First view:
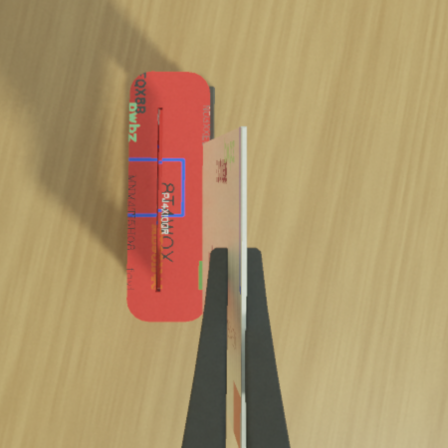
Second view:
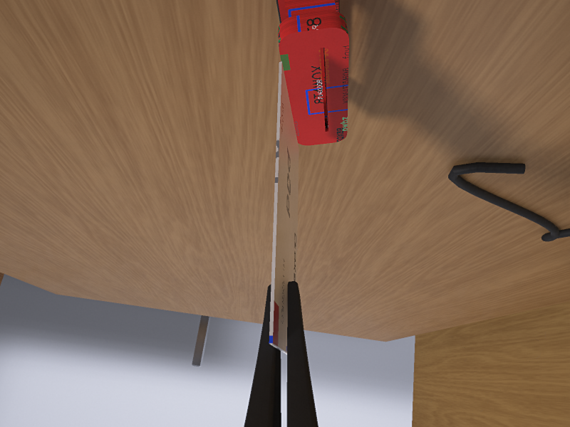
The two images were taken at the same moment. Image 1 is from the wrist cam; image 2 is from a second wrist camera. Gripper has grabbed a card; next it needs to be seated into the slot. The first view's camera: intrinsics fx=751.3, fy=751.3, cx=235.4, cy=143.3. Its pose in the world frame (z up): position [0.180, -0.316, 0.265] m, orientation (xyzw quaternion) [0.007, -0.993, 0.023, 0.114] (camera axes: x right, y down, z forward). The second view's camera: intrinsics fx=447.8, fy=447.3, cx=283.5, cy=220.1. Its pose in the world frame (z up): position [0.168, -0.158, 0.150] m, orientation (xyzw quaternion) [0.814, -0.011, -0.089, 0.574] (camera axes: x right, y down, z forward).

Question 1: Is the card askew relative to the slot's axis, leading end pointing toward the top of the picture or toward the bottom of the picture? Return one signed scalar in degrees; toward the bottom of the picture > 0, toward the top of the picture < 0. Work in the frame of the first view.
-0.8
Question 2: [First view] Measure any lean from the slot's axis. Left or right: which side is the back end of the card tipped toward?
Right
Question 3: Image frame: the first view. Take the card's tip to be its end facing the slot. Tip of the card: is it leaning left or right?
Left.
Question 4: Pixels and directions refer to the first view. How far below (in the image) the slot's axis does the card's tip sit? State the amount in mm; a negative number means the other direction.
11.2
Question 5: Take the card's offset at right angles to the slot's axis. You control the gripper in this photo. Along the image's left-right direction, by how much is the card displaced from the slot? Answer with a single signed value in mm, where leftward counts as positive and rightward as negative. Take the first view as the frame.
-13.5 mm
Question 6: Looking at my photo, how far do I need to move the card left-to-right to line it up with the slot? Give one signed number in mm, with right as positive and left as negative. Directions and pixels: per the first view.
-13.5 mm
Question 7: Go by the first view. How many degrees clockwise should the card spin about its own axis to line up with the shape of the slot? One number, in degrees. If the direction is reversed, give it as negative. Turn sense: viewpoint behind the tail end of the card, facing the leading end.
0.5
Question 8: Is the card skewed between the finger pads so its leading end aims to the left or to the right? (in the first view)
left
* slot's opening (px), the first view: [159, 199]
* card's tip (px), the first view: [204, 240]
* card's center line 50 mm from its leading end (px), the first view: [222, 262]
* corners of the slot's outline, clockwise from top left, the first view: [157, 110], [162, 110], [160, 289], [155, 289]
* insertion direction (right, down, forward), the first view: [-0.03, 0.05, 1.00]
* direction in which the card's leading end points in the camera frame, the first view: [-0.12, 0.03, 0.99]
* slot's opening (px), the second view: [324, 95]
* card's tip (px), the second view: [290, 111]
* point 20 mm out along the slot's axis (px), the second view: [329, 139]
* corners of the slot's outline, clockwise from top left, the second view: [320, 49], [324, 49], [328, 130], [325, 130]
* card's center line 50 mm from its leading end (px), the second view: [287, 239]
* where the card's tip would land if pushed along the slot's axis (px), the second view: [288, 82]
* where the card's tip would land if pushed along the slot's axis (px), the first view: [204, 236]
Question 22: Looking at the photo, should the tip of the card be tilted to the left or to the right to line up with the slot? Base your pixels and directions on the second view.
To the left.
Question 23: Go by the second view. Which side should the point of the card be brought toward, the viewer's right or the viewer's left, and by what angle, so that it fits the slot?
The viewer's left, 5.0°
